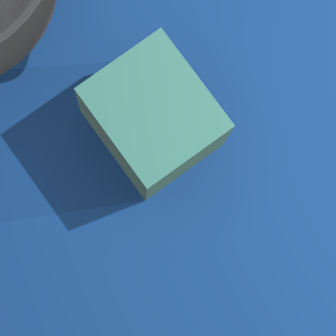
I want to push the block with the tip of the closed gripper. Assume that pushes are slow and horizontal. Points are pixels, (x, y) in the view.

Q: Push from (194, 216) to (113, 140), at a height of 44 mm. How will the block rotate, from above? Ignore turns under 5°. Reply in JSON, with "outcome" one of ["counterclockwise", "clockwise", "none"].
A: {"outcome": "clockwise"}
